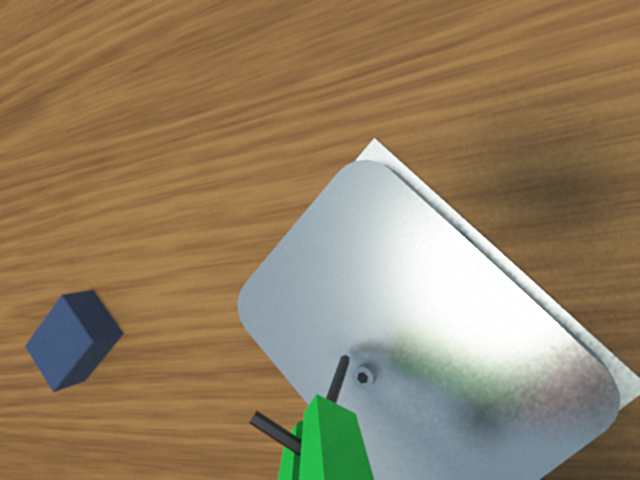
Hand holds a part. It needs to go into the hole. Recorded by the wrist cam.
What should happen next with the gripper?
Tilt the part's rear end 11° to the left and 12° toward the top of the picture, pivoting on its tip. Turn it 10° clockwise, as seen from its rear end. Shift the part 4.6 mm to the right and 6.7 mm toward the bottom of the picture. Then slide it straight in.
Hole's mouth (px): [362, 378]
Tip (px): [345, 358]
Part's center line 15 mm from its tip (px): [337, 383]
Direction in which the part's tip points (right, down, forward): [0.22, -0.23, 0.95]
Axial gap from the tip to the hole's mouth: 3.6 mm
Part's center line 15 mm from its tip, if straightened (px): [327, 372]
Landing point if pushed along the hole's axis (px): [349, 356]
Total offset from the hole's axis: 8.1 mm
